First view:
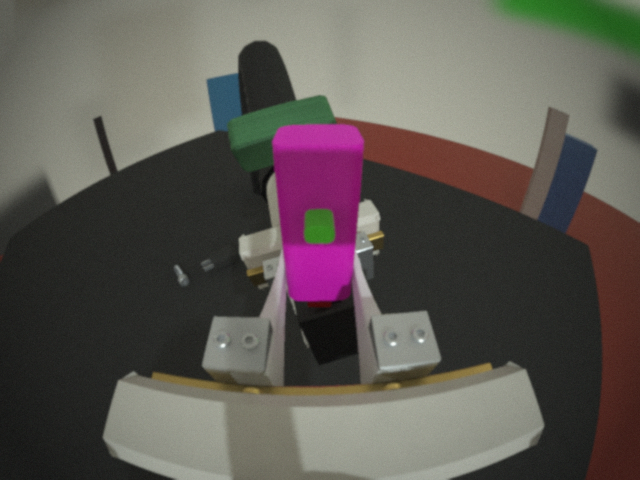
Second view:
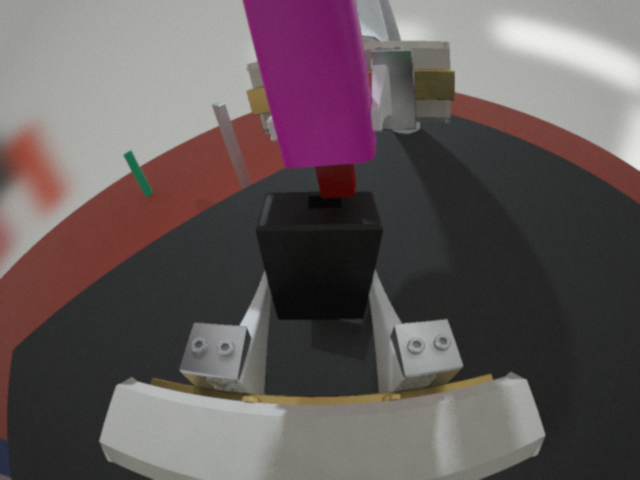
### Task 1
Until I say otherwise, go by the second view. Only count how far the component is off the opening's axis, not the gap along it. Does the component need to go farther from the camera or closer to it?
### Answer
Closer to the camera, by 2.0 mm.
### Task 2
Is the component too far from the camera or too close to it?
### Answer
Too far from the camera, by 2.0 mm.
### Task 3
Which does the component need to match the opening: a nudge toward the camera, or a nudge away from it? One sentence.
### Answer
It needs a nudge toward the camera.
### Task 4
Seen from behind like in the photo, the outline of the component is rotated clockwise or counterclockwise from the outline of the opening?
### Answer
clockwise
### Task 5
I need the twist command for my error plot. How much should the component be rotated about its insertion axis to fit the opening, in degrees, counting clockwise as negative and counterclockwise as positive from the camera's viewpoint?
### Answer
11.9°
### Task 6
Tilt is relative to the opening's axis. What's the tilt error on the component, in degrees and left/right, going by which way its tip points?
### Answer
10.0° right
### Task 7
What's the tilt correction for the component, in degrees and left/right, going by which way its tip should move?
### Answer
10.0° left
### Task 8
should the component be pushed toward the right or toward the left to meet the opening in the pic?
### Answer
toward the left
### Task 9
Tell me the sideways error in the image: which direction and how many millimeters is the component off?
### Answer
Right, 4.9 mm
